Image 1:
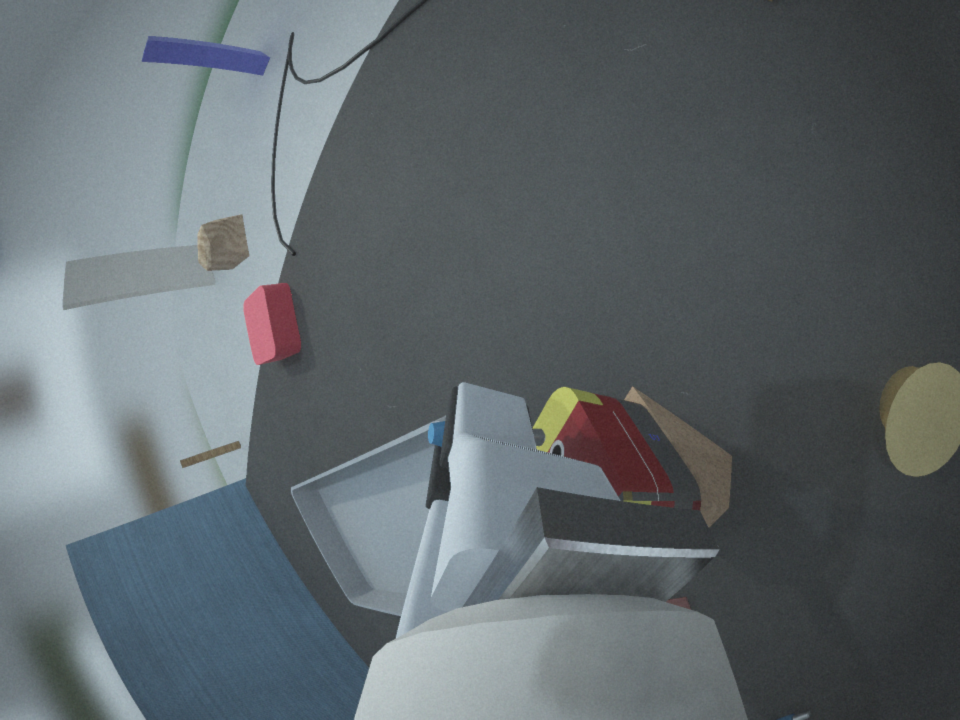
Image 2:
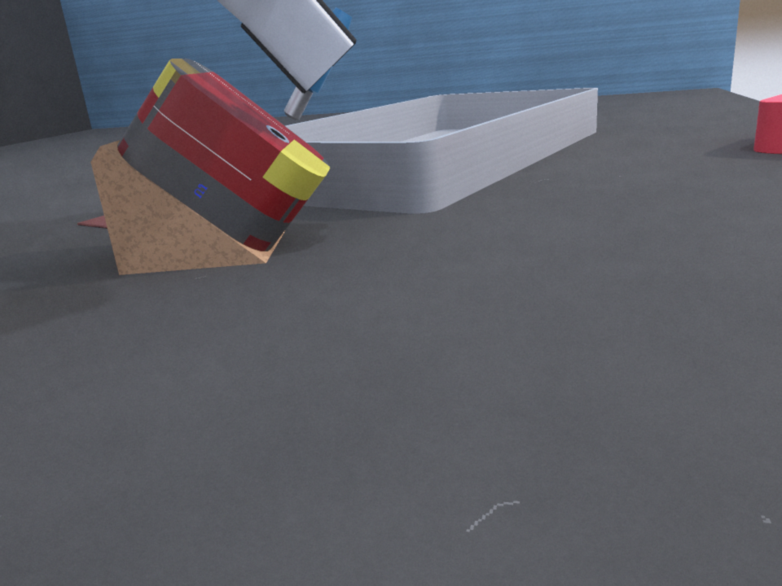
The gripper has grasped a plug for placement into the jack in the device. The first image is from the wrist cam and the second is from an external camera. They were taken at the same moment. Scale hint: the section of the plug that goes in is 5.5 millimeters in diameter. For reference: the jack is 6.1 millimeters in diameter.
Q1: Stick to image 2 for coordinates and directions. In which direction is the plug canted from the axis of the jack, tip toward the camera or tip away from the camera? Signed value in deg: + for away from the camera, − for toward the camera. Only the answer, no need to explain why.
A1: -2

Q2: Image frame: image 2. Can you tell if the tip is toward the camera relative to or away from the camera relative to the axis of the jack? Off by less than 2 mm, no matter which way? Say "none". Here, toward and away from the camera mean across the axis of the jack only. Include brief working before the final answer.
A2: Image 2: tip at (290, 117), jack at (277, 134)
Image 1: tip at (542, 437), jack at (556, 453)
Let g be the gap along the axis, d the offset away from image 2's camera, and s the offset to the right in image 2
s ≈ 0.2 mm
In image 2 it looks 6.7 mm out along the axis: 0.98 g + 0.2 d = 6.7
In image 1 it looks -4.5 mm across the axis (down is positive): 0.79 d - 0.61 s = -4.5
Solving: g = 8.0 mm, d = -5.5 mm
=> Toward

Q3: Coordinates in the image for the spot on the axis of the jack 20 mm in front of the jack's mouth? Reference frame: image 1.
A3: (500, 446)

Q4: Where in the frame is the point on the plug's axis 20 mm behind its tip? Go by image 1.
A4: (483, 435)

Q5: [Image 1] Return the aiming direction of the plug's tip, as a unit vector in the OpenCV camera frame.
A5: [0.91, 0.12, 0.39]

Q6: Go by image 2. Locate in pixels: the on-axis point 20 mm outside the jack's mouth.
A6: (312, 84)

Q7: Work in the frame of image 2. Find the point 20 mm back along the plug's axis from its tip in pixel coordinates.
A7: (320, 59)

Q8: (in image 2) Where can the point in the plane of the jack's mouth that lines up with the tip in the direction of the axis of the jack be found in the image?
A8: (276, 137)

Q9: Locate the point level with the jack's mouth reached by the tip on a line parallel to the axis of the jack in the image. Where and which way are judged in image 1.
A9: (563, 440)

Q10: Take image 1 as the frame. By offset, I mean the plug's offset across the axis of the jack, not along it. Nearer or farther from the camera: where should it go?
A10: farther

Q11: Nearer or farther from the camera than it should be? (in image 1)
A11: nearer
